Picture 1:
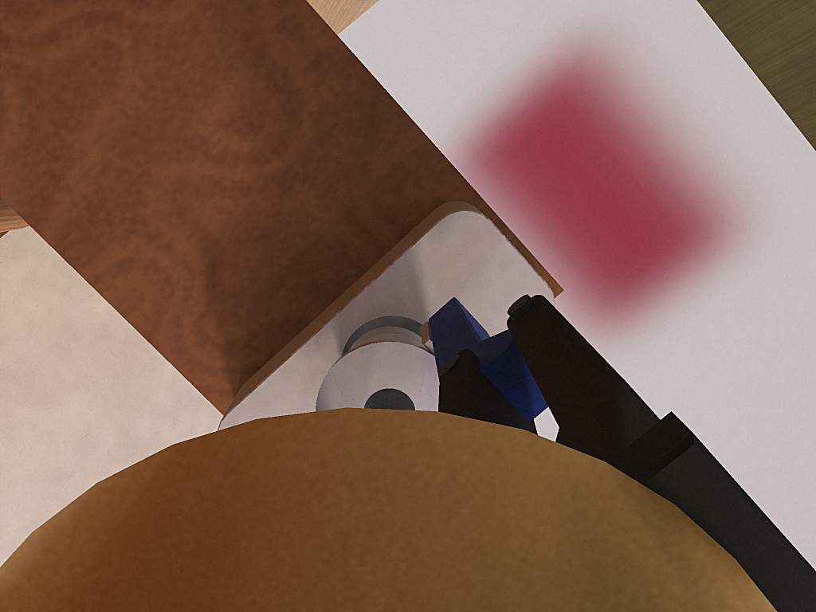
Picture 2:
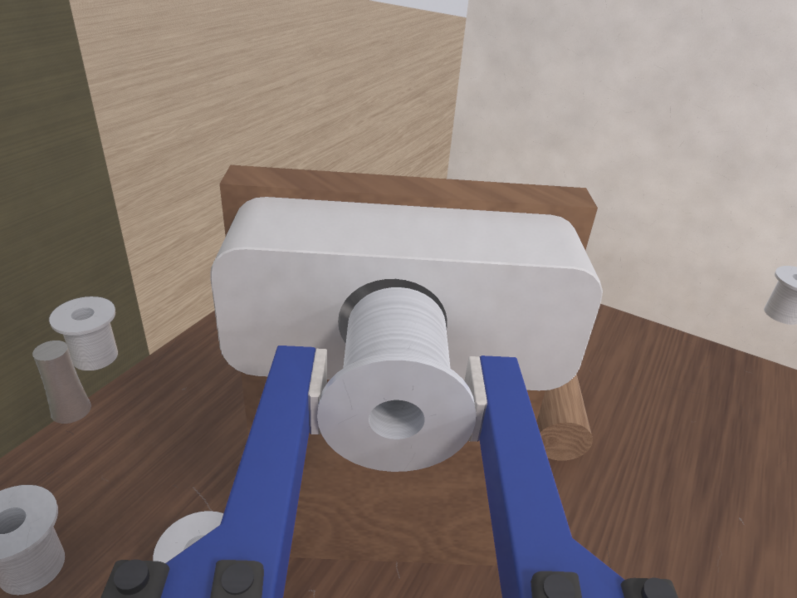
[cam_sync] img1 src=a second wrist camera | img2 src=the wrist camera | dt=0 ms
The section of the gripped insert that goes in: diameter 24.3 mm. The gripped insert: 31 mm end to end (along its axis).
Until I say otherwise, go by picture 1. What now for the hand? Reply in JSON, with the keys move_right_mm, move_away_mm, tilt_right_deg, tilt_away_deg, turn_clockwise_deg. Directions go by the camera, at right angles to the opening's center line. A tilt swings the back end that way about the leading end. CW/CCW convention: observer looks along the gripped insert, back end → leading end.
{"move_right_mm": 0.6, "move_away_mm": -0.9, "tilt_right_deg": 0, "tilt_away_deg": 0, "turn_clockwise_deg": 0}
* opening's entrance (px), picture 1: [392, 366]
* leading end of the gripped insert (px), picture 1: [390, 371]
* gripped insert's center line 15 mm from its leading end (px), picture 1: [389, 390]
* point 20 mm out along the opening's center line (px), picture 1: [392, 390]
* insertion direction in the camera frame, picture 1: [-0.01, -0.21, 0.98]
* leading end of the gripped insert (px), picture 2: [396, 327]
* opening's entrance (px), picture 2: [392, 324]
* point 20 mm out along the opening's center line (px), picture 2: [391, 379]
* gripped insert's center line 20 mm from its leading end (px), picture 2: [396, 383]
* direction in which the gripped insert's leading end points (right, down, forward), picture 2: [0.00, -0.58, 0.81]
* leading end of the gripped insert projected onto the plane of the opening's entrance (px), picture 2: [396, 323]
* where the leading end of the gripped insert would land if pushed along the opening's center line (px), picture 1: [390, 369]
